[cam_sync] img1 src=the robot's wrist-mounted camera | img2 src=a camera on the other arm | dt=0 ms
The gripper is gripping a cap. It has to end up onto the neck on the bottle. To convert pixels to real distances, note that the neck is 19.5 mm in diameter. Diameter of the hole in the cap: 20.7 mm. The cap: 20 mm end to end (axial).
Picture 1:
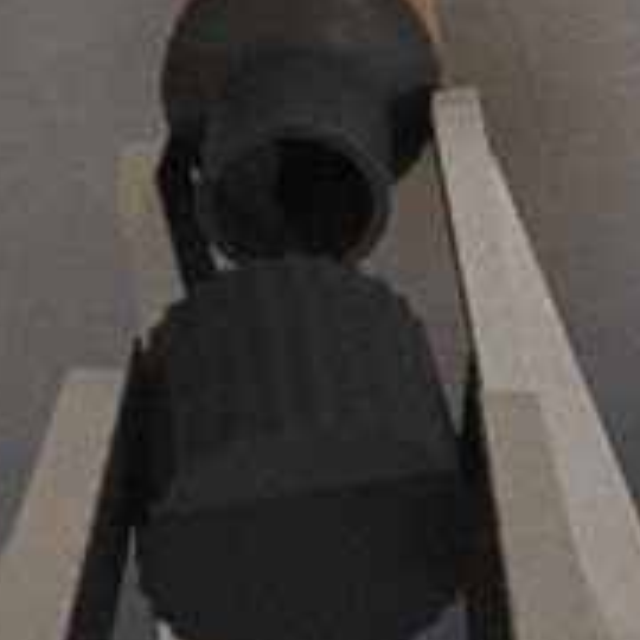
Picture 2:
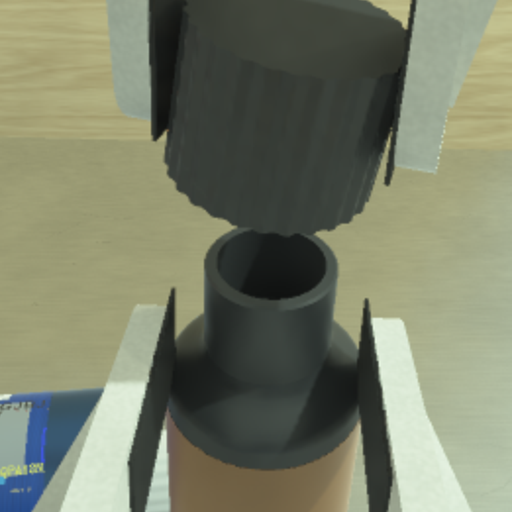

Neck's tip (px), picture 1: [292, 206]
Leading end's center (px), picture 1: [284, 377]
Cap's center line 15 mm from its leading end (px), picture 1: [303, 504]
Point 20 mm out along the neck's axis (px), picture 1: [283, 336]
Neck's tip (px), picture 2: [271, 261]
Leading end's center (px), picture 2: [268, 167]
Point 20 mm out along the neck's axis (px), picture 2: [278, 143]
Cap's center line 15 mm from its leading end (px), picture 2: [292, 62]
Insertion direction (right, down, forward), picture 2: [-0.04, 0.85, 0.52]
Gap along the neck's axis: 19.4 mm
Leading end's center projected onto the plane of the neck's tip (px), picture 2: [263, 284]
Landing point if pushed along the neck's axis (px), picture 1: [293, 247]
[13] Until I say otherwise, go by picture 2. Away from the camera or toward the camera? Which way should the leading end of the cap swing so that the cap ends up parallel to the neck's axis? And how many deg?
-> Toward, 1°
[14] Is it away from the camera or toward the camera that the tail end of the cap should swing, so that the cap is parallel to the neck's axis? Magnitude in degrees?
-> Away, 1°
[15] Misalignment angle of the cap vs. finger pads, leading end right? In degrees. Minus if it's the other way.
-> -8
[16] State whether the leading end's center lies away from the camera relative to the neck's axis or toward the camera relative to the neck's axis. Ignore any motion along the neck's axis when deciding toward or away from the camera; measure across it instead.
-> Toward
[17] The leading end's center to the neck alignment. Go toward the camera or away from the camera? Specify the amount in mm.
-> Away, 4.9 mm
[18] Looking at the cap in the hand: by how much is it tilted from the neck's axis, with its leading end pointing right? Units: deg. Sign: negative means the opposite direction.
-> -8
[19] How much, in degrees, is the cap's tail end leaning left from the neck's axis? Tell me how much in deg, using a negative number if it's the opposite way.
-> -8
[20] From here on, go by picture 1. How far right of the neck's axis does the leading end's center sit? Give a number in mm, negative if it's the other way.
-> 0.3
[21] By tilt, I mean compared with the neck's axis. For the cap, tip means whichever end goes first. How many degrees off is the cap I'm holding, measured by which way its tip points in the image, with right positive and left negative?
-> -8°
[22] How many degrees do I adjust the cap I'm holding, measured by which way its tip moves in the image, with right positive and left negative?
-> 8°
